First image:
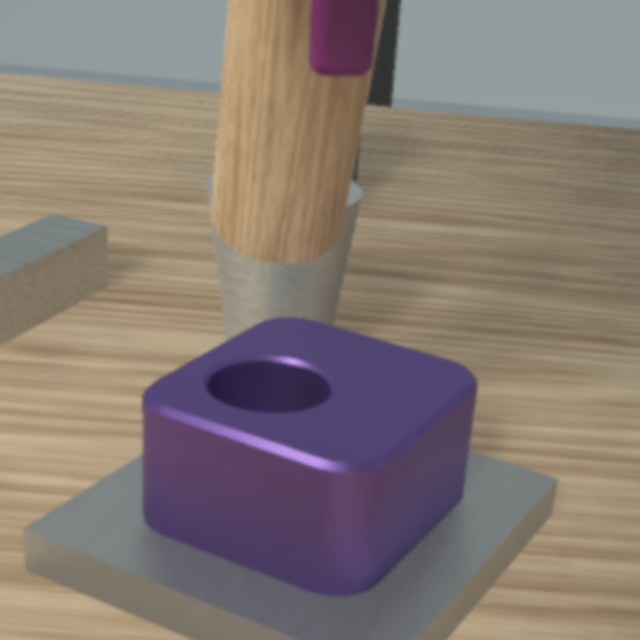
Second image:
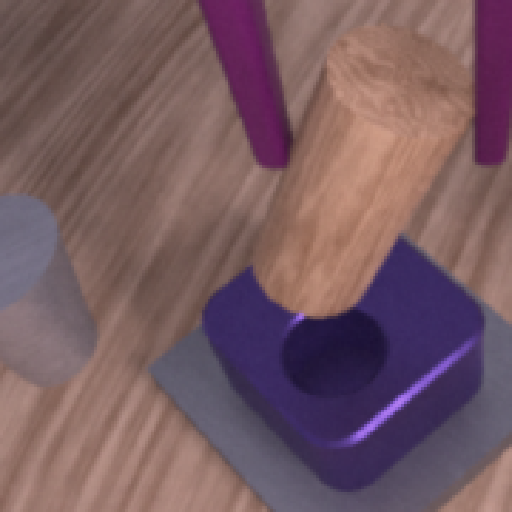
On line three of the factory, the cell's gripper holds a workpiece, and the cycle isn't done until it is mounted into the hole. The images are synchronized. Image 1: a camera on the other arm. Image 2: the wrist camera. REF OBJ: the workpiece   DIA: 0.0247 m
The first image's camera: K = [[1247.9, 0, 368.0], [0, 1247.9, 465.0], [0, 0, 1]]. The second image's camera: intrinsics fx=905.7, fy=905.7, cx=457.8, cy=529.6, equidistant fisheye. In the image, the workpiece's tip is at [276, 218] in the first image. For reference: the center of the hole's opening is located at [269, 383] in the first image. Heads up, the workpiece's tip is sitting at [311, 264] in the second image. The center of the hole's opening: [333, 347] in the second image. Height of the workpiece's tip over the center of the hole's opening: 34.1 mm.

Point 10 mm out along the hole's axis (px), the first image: [271, 337]
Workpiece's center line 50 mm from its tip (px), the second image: [390, 104]
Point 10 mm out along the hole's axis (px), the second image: [327, 325]
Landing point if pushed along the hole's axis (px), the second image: [333, 348]
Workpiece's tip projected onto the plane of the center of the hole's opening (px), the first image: [269, 383]
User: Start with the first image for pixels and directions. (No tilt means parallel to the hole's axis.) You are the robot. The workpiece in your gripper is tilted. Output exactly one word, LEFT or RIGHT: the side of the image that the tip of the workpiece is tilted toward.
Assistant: LEFT
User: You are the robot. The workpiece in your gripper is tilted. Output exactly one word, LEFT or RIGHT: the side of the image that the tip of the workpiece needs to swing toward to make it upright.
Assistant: RIGHT
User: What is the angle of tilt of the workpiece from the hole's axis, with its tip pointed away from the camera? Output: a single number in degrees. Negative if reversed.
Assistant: 23
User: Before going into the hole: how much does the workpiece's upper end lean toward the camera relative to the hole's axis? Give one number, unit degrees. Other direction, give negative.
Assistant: 23
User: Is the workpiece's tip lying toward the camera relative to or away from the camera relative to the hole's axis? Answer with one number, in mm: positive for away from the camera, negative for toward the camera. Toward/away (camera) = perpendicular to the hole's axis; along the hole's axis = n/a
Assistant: 0.0
